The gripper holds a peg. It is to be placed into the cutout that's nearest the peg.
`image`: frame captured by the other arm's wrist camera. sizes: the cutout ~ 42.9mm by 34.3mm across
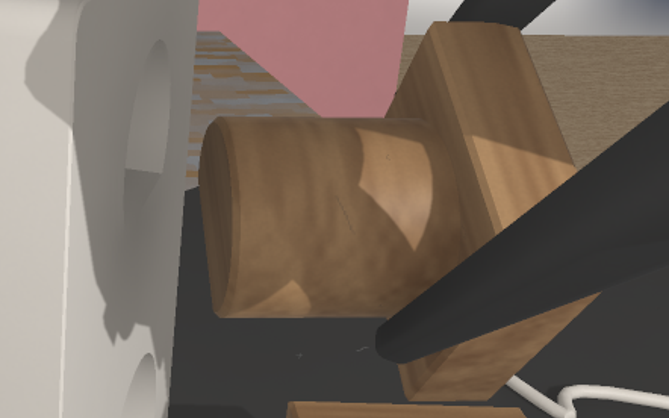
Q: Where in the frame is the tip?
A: [212, 215]

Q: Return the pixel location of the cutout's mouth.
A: [149, 144]

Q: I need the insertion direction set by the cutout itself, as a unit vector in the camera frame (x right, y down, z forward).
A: [-0.97, -0.12, 0.23]

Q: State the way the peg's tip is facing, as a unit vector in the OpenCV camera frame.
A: [-1.00, -0.01, -0.08]

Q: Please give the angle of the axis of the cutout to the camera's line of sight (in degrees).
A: 80 degrees

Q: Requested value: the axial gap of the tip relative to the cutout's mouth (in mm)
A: 14.9 mm

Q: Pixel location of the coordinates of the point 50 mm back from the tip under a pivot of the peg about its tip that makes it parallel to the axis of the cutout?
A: [478, 255]

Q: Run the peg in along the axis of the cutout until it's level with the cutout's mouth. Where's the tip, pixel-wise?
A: [139, 205]

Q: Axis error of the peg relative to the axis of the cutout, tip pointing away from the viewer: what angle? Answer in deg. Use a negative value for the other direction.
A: -17

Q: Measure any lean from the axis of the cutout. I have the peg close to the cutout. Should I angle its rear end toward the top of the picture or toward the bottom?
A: Bottom

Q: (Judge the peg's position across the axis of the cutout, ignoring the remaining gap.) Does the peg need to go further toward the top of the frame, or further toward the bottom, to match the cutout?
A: Further toward the top

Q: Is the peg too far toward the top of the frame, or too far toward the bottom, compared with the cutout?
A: Too far toward the bottom

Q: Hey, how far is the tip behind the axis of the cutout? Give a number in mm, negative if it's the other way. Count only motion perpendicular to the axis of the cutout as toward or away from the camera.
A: -1.0

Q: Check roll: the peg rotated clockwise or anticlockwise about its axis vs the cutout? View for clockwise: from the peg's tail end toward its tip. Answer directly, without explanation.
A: Anticlockwise
